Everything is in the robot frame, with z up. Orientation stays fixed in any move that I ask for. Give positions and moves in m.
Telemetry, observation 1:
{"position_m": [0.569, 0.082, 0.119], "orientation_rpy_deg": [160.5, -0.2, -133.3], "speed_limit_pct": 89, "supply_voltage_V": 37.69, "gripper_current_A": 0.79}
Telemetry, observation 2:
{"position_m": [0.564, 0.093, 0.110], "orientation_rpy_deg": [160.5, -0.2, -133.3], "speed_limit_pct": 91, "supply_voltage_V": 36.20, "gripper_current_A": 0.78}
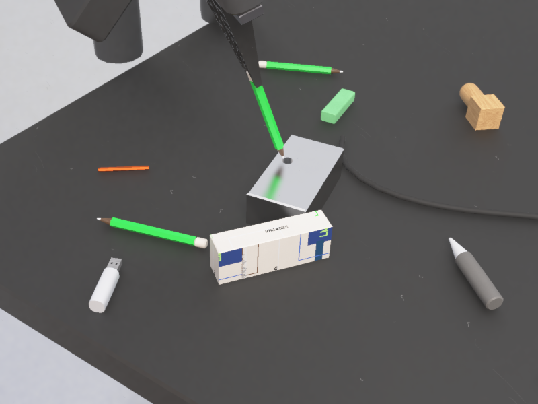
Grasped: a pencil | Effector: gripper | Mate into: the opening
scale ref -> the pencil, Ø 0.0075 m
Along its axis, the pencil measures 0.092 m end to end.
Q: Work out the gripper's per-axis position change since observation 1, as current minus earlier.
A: [-0.005, 0.011, -0.009]
